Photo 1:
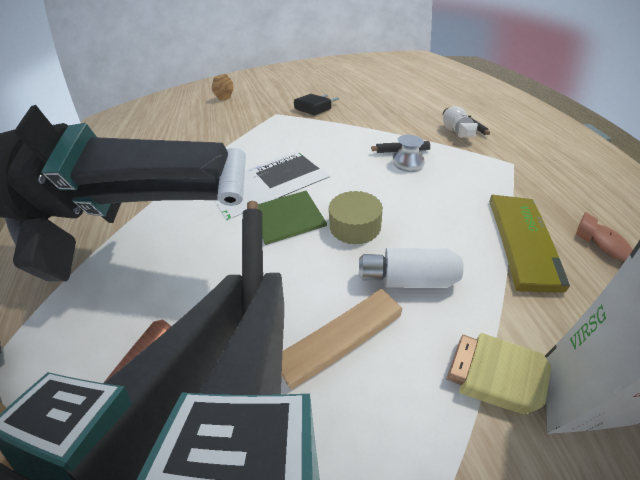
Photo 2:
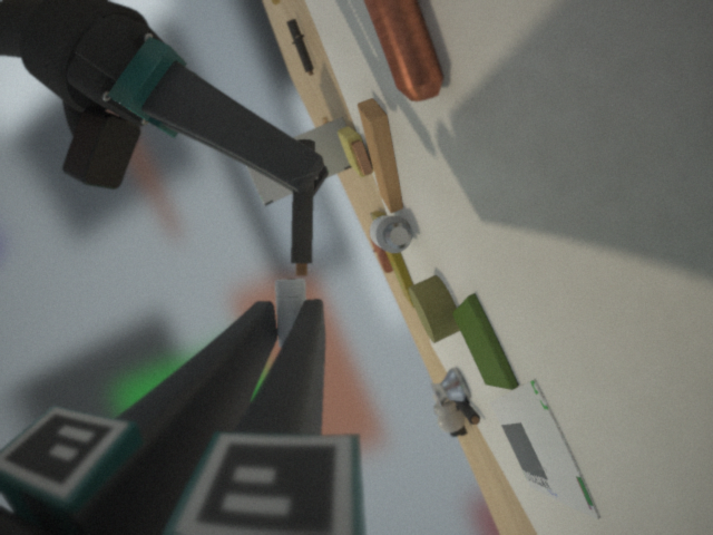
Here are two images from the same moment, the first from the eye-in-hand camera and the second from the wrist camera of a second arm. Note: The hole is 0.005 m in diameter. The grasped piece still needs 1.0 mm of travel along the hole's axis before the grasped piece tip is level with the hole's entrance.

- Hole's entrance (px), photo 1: (230, 199)
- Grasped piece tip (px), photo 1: (252, 203)
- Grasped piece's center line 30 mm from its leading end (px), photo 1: (252, 272)
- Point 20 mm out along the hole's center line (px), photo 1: (227, 243)
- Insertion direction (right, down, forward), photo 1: [-0.08, -0.90, 0.43]
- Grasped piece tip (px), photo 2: (301, 275)
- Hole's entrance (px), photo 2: (290, 279)
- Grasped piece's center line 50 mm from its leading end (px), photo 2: (304, 148)
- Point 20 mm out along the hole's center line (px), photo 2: (288, 223)
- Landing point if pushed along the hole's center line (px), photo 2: (301, 278)
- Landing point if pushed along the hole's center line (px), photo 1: (252, 201)
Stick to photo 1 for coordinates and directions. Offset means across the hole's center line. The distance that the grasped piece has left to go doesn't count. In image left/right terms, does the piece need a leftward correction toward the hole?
Yes
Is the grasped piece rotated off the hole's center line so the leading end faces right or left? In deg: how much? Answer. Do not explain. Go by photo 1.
Left, 1°
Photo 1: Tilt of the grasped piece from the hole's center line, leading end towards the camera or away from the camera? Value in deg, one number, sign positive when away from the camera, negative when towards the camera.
-2
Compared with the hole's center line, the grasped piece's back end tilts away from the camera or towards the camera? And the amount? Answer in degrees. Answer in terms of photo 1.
Away, 2°
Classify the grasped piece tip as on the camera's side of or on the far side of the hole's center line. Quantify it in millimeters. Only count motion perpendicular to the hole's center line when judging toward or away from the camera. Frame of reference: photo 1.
Far side, 0.1 mm
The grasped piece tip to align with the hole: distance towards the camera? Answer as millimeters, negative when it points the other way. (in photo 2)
8.5
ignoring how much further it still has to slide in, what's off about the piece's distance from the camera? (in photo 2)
it's too far
